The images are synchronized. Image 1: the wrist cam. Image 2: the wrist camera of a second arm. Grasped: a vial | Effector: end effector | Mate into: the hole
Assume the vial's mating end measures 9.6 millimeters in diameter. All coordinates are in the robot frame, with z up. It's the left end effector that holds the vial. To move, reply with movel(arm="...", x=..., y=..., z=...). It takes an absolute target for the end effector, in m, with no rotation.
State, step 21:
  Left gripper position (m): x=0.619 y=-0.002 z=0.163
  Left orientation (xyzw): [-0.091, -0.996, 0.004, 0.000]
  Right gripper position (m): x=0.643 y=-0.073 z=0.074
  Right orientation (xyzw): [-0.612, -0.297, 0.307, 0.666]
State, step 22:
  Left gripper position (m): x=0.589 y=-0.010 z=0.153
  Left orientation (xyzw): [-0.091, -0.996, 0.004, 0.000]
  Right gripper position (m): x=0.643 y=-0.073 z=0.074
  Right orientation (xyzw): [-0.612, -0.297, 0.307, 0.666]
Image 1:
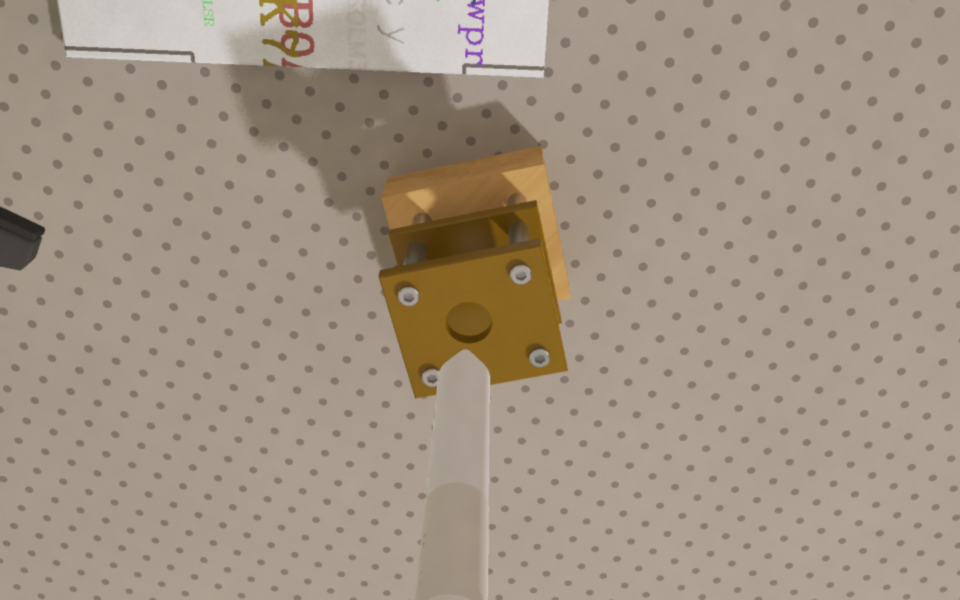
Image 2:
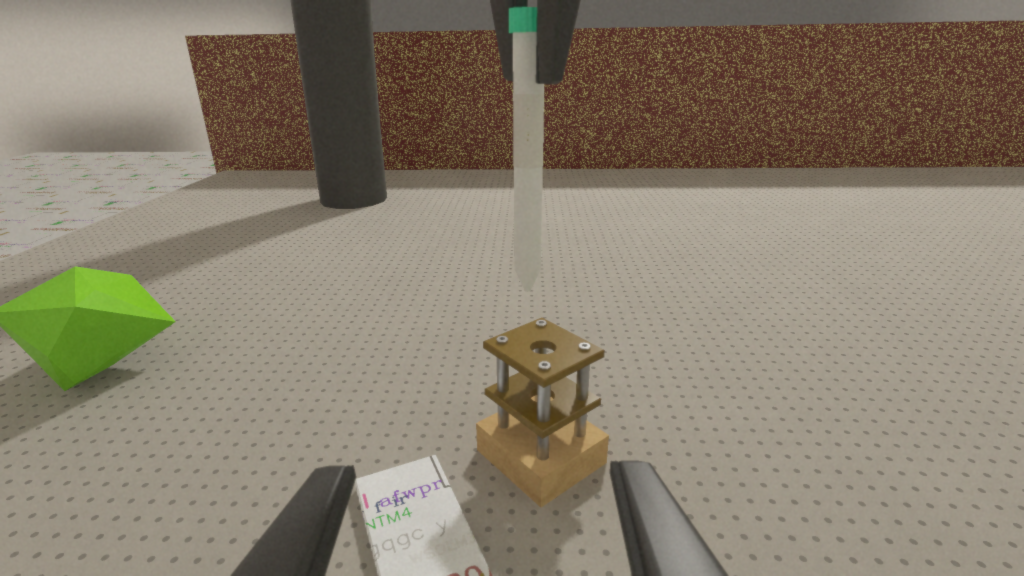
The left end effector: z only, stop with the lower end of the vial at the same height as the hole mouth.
movel(arm="left", x=0.589, y=-0.010, z=0.127)
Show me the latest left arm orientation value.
[-0.091, -0.996, 0.004, 0.000]
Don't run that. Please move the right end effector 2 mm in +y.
movel(arm="right", x=0.643, y=-0.071, z=0.074)
